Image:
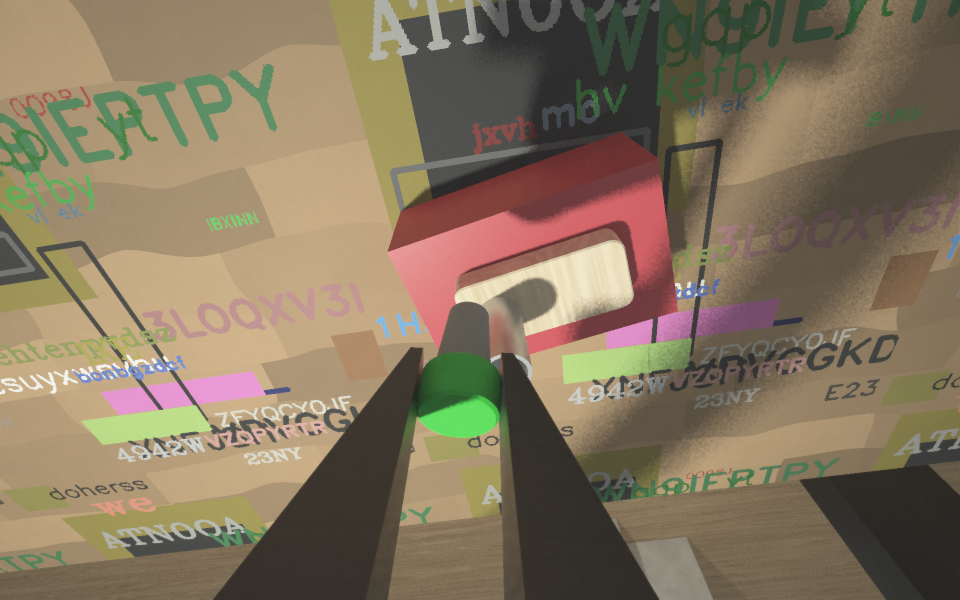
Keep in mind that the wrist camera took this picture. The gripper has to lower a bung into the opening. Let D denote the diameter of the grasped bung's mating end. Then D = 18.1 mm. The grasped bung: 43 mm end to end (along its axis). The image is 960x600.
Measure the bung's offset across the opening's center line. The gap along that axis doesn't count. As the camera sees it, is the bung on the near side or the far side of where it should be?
the near side
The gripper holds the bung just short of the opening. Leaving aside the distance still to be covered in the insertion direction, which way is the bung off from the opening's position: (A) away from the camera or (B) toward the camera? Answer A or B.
B
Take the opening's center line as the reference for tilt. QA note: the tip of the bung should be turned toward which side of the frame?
Left
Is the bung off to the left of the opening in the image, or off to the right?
It's off to the left.
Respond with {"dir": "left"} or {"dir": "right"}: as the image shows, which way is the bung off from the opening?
{"dir": "left"}
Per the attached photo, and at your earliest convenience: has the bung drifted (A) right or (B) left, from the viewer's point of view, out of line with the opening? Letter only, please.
B
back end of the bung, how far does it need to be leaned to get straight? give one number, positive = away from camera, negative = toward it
-11°
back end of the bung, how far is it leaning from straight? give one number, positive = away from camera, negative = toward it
+11°
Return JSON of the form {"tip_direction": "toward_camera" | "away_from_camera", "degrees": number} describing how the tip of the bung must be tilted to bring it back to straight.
{"tip_direction": "away_from_camera", "degrees": 11}
